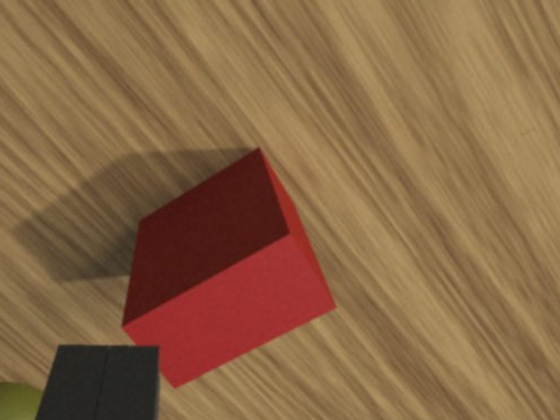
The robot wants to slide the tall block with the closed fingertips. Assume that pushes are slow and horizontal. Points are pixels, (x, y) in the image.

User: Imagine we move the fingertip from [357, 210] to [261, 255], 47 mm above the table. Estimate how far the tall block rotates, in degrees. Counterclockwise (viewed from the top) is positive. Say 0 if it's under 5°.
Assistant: 0
